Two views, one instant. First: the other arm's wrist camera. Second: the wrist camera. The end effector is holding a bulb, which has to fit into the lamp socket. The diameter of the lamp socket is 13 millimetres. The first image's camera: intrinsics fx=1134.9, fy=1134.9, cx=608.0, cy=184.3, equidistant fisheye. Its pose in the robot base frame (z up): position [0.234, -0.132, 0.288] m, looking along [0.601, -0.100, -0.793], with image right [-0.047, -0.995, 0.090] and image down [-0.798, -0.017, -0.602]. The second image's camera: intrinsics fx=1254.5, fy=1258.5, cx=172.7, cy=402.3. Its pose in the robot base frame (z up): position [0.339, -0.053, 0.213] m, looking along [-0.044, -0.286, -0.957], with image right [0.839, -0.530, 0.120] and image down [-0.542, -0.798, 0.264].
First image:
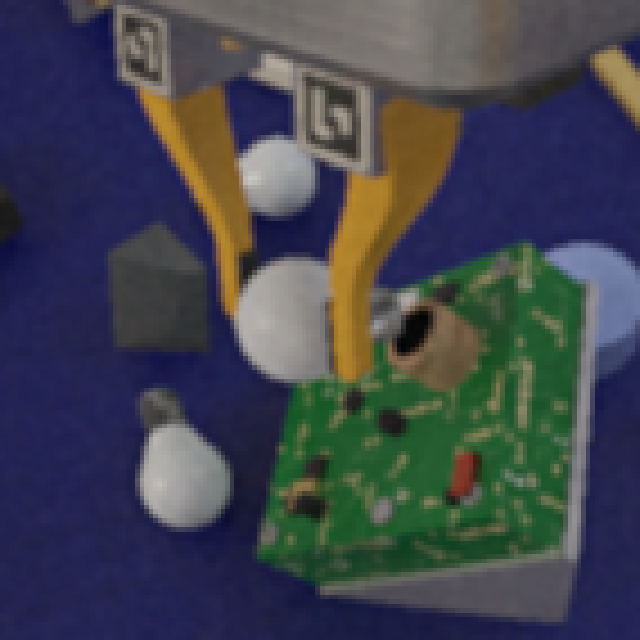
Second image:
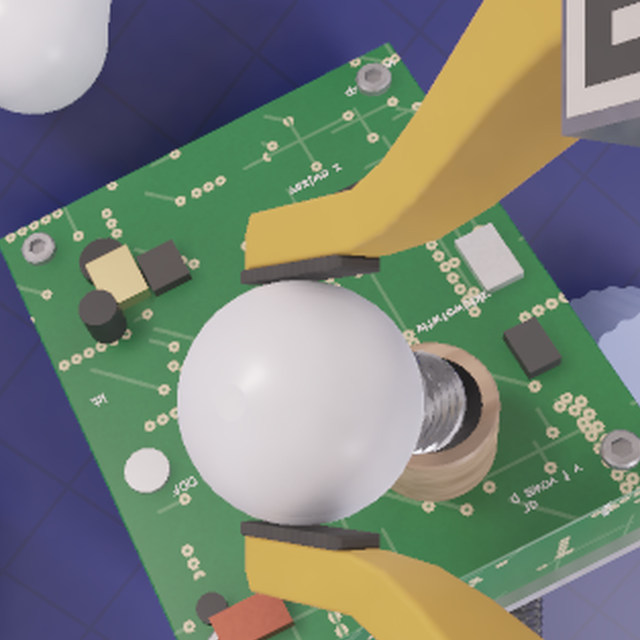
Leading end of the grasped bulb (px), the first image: (382, 314)
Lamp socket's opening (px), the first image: (412, 332)
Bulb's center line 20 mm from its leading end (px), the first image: (319, 318)
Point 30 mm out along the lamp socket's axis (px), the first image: (311, 267)
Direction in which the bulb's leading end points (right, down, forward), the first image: [0.46, 0.05, 0.89]
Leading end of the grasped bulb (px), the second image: (419, 402)
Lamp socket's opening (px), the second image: (429, 404)
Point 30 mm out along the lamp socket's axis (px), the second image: (424, 294)
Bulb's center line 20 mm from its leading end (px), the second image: (332, 402)
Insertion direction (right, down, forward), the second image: [0.20, 0.38, 0.90]
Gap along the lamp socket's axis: 1.22 cm
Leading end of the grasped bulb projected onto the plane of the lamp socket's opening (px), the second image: (422, 440)
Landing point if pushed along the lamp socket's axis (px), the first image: (422, 339)
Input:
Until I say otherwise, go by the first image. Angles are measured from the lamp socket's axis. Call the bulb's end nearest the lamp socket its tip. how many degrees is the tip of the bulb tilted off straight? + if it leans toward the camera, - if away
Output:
-25°
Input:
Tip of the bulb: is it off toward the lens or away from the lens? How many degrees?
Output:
Away from the lens, 25°
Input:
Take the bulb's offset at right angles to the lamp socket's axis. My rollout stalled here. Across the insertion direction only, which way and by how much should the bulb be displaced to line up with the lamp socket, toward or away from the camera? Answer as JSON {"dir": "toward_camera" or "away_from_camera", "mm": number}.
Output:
{"dir": "away_from_camera", "mm": 4.8}
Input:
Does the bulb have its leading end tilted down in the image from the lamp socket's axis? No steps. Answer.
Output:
No
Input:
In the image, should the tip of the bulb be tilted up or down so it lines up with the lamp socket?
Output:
down
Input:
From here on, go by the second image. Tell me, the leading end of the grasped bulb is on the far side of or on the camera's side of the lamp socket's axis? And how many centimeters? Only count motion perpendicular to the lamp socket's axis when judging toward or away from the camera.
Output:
0.47 cm to the camera's side
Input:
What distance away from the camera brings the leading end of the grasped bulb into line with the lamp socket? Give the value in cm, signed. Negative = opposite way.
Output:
0.47
